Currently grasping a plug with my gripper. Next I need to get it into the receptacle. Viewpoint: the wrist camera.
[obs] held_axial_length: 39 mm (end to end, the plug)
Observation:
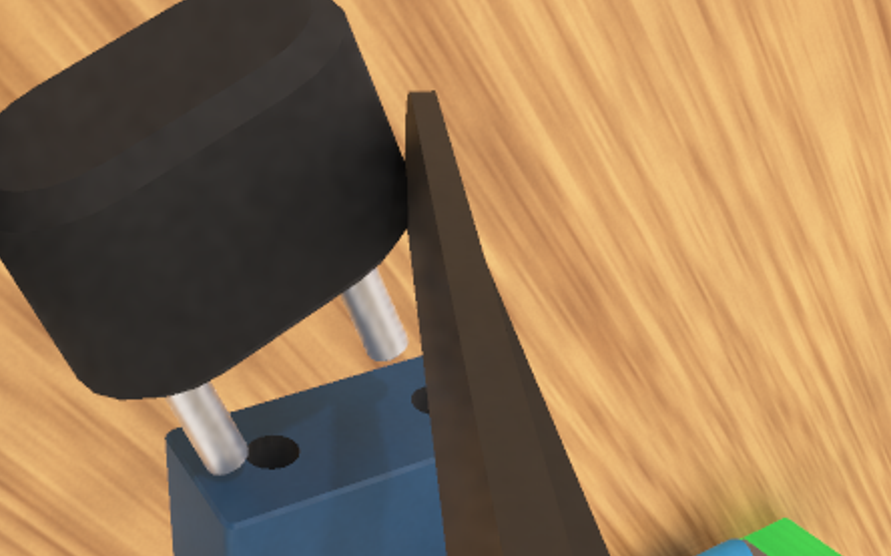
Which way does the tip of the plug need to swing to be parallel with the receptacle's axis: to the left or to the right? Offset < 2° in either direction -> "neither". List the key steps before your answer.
Tip at (310, 403)
30 mm back along its center line: (187, 164)
If it were straight, that would be at (306, 118)
The difference has a component of 116.8 px to the left
At about 11.58 px/mm, that's 116.8 / 11.58 = 10.1 mm
Its rear end leans asin(10.1 / 30) = 20° that way, so its tip points to the right
Answer: left

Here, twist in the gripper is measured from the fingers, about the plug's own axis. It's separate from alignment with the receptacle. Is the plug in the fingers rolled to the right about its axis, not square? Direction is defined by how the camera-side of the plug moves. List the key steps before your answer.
Across its tip, its midline runs from (210, 473) to (405, 337)
Square in the fingers, that would run from (200, 433) to (424, 372)
So it's rolled about 29° to the right
Answer: yes

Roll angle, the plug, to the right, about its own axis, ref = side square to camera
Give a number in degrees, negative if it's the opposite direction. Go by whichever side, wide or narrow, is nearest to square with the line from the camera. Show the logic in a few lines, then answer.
Across its tip, its midline runs from (210, 473) to (405, 337)
Square to the camera, that would run from (203, 460) to (415, 347)
So it's rolled about 10° to the right
Answer: 10

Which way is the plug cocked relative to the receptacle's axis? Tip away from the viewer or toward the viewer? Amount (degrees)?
10° away

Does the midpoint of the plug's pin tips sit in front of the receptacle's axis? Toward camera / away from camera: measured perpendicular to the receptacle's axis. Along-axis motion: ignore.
yes

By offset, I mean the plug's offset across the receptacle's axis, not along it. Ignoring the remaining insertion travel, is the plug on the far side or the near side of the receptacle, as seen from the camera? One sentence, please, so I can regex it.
It is on the near side.

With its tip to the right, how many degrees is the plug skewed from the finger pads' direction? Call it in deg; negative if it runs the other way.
20
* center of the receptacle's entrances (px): (357, 425)
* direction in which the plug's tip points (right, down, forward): [0.34, 0.77, 0.53]
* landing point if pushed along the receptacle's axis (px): (311, 448)
